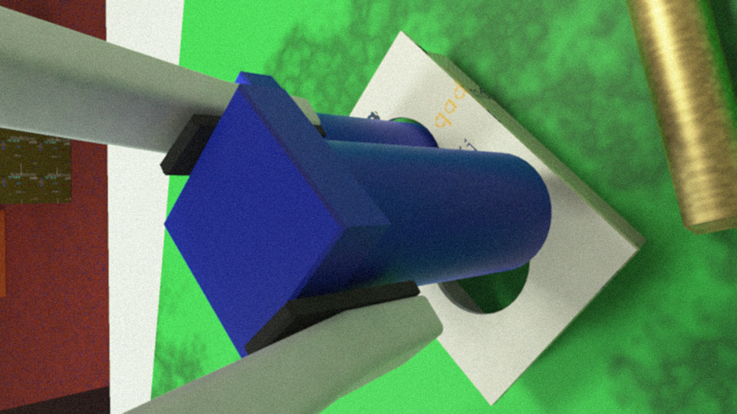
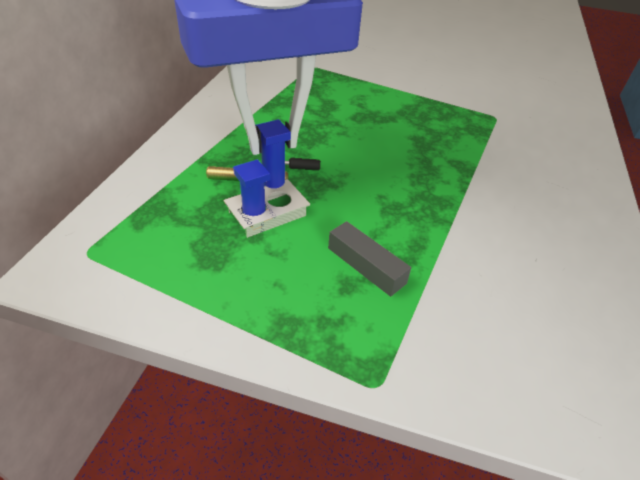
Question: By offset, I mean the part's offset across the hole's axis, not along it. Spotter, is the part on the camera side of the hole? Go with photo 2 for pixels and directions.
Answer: No

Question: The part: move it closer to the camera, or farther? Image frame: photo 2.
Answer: Closer

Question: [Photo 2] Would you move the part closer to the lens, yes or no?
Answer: Yes

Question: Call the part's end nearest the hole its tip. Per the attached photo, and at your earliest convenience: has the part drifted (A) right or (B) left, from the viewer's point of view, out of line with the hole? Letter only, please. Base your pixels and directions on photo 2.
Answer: B

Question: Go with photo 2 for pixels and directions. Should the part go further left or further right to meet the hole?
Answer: right
